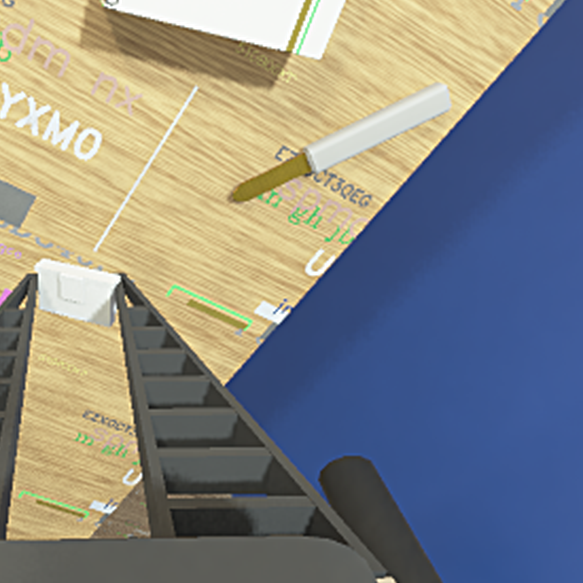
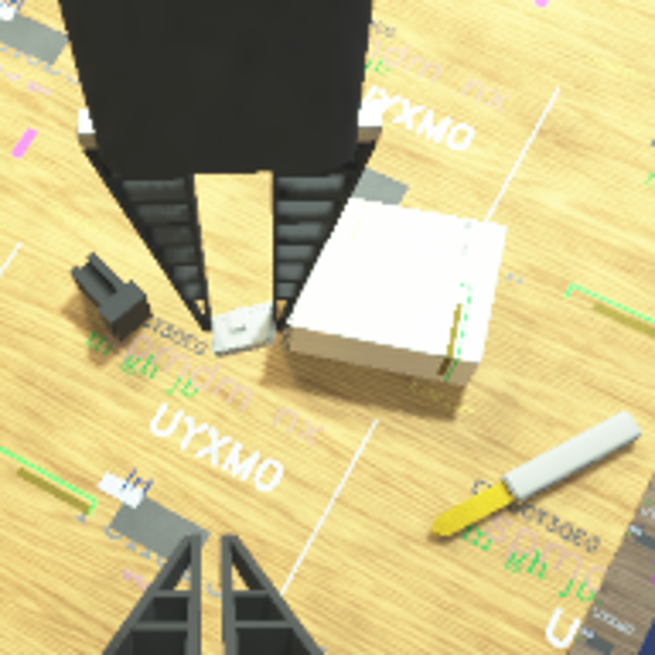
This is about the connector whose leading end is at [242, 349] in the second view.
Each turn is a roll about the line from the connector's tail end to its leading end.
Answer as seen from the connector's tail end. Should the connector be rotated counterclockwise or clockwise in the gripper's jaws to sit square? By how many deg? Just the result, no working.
26.4 deg counterclockwise
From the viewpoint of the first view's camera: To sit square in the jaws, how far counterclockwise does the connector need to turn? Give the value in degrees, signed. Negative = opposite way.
26.4
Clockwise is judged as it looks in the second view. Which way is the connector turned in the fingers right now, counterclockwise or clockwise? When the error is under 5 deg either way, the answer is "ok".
counterclockwise
